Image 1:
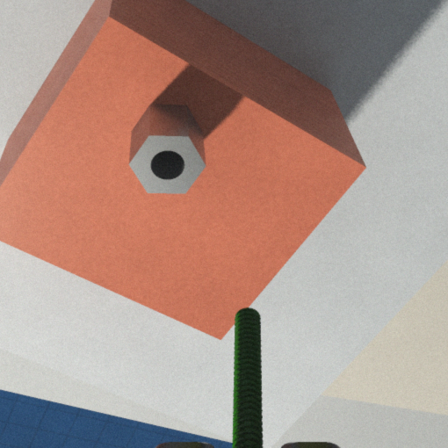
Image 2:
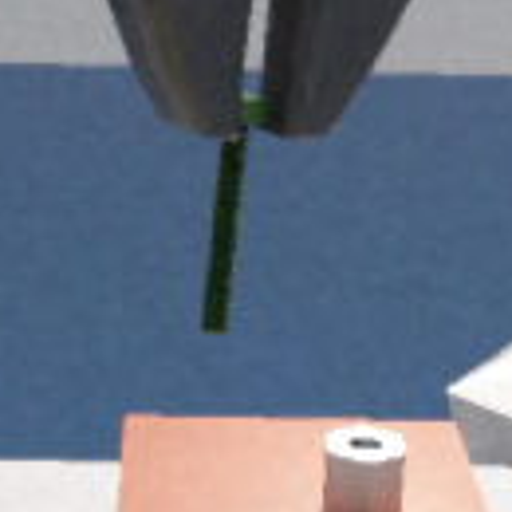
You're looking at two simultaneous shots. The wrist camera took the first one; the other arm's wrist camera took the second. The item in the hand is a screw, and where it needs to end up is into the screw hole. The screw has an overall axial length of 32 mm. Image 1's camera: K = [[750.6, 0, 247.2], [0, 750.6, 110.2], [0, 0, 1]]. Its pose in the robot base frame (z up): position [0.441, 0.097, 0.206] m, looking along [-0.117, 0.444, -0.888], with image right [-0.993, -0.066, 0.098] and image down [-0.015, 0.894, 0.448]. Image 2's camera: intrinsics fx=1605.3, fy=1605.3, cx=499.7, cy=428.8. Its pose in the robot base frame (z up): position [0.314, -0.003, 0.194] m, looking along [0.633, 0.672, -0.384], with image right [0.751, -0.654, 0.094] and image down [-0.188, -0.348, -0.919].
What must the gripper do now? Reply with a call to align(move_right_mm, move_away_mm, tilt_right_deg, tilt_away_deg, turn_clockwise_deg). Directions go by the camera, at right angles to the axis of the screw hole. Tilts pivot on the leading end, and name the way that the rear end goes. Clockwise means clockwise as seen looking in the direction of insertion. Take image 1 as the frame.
align(-10.3, -20.8, 6, 0, 0)
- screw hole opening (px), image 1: [167, 165]
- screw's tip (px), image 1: [247, 316]
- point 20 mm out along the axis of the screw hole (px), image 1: [168, 244]
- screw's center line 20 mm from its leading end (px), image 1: [247, 424]
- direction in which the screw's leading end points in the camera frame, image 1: [0.00, -0.45, 0.89]
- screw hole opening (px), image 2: [365, 443]
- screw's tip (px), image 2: [213, 330]
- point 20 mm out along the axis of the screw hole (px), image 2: [375, 305]
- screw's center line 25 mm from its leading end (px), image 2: [233, 150]
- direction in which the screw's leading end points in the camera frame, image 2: [-0.16, 0.93, 0.32]
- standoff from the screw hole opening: 12.1 mm
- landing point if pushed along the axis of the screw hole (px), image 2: [211, 411]
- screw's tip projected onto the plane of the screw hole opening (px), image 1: [240, 266]
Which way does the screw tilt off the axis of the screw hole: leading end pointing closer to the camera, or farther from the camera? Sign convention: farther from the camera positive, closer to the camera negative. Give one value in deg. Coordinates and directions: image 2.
-4
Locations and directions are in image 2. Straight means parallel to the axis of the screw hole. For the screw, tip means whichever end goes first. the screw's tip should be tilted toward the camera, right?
no
